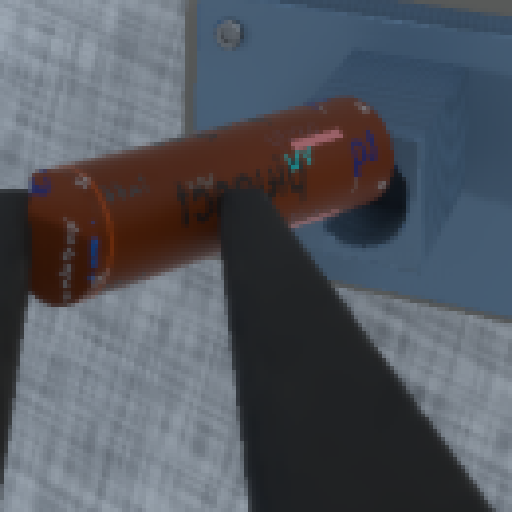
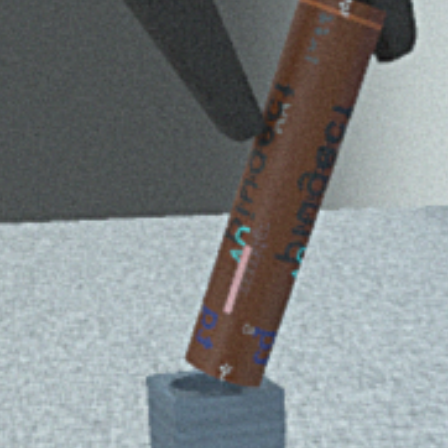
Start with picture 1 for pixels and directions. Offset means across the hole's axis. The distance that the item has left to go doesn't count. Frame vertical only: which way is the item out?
Toward the top

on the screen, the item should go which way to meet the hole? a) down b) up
a

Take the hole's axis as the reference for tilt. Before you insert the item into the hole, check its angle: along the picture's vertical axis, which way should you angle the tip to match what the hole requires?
Up

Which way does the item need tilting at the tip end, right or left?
Left

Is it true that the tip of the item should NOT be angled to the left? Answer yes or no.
no
